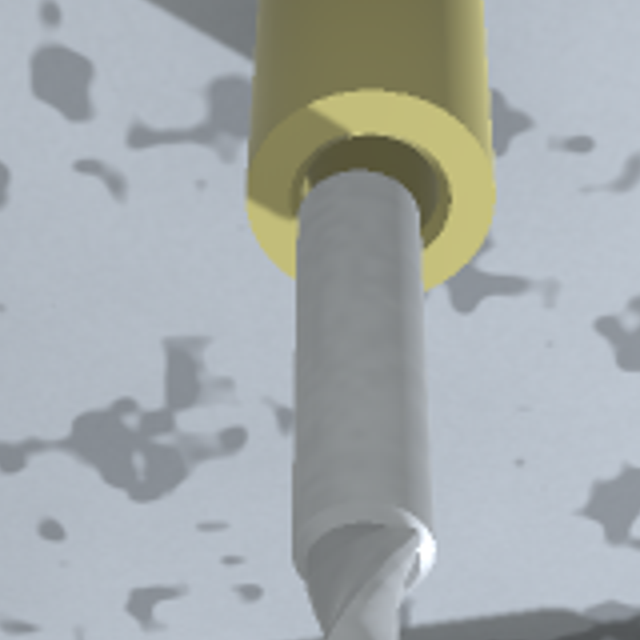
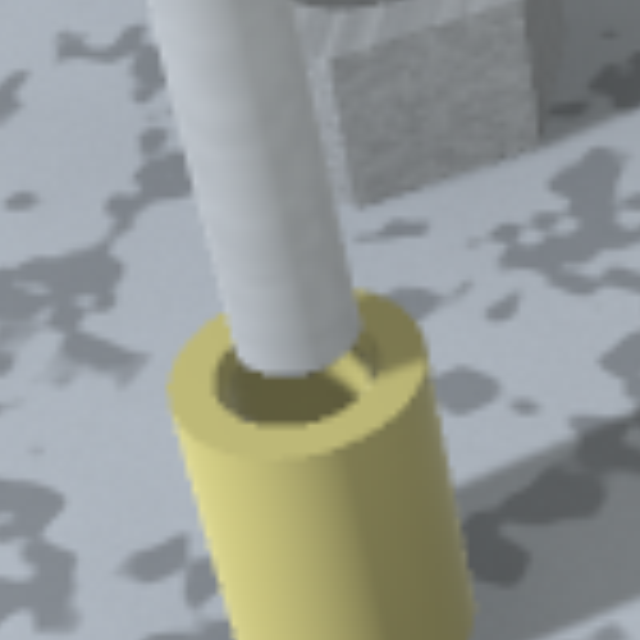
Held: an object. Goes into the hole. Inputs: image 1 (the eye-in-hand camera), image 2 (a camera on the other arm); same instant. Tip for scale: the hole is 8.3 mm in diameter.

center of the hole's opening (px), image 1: (370, 201)
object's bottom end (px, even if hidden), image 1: (358, 215)
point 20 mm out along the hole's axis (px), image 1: (370, 424)
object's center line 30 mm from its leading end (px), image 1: (363, 575)
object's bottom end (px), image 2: (299, 342)
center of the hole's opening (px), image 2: (296, 369)
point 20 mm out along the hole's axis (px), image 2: (232, 83)
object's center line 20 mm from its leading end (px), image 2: (233, 56)
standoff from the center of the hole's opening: 1.5 mm
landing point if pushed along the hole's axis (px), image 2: (304, 361)
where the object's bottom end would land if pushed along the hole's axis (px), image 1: (358, 200)
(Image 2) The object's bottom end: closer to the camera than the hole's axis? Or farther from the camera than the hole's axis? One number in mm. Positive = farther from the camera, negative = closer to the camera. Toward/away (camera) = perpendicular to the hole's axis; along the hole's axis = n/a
0.5
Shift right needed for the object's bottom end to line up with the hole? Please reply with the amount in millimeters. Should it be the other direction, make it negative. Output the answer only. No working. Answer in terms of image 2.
-0.5
